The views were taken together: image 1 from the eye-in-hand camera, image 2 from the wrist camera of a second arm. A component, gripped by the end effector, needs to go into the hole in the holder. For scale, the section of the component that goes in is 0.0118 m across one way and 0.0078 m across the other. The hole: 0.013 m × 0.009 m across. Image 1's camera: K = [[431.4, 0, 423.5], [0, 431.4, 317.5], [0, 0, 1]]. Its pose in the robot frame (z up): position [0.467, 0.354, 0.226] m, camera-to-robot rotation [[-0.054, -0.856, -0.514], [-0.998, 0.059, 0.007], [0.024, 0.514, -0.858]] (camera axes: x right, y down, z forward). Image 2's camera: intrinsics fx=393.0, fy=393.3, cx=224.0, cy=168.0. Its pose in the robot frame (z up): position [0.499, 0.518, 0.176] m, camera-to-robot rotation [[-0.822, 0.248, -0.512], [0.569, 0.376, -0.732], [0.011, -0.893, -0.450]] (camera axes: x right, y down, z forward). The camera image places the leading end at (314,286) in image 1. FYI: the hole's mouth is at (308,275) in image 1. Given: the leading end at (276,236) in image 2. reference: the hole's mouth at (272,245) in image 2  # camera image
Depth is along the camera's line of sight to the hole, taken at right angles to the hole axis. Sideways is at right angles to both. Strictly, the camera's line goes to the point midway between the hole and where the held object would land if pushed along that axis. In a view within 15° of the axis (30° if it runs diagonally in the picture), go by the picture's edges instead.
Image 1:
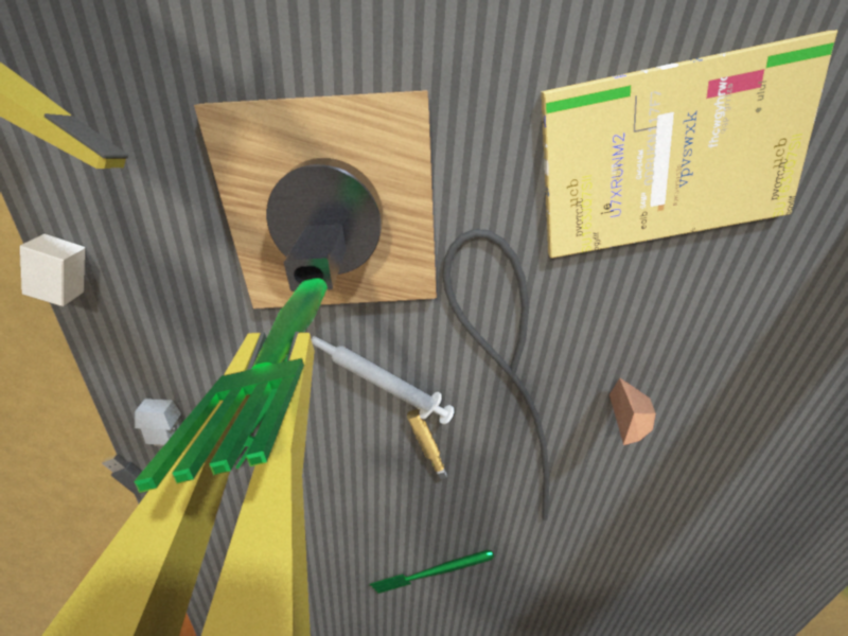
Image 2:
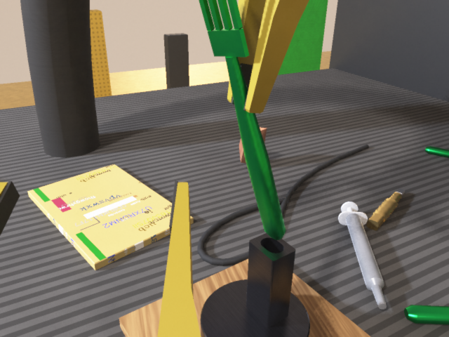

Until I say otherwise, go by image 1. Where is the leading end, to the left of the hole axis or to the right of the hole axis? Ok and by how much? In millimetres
right, 4.1 mm

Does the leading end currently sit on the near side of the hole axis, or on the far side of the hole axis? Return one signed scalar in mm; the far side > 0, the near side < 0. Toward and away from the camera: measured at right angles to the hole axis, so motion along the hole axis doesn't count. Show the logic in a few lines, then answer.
Image 1: leading end at (314,286), hole at (308,275)
Image 2: leading end at (276,236), hole at (272,245)
Let g be the gap along the axis, d the offset away from image 1's camera, and s the offset to the right in image 1
s ≈ 4.1 mm
In image 1 it looks 3.5 mm out along the axis: 0.48 g + 0.88 d - 0.02 s = 3.5
In image 2 it looks 4.7 mm out along the axis: 0.79 g + 0.13 d + 0.59 s = 4.7
Solving: g = 2.4 mm, d = 2.7 mm
Answer: 2.7

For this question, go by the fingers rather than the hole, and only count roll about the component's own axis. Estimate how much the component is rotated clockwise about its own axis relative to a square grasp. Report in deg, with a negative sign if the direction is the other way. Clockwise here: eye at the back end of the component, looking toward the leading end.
-11

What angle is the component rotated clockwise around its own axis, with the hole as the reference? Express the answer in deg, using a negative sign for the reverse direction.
-7

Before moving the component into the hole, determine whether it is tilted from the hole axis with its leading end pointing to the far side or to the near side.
far side

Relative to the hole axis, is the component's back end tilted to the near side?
yes
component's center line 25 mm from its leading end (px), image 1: (305,300)
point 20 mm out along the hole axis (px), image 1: (298,297)
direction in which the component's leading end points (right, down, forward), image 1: [-0.12, -0.28, 0.95]
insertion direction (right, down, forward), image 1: [-0.02, -0.51, 0.86]
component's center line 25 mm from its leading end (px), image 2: (266,195)
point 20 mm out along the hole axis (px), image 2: (274,211)
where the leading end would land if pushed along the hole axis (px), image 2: (276,240)
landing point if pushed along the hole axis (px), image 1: (315,284)

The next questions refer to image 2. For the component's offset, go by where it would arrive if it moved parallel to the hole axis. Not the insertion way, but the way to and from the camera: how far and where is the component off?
4.5 mm too far from the camera

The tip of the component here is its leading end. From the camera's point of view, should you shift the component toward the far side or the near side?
The near side
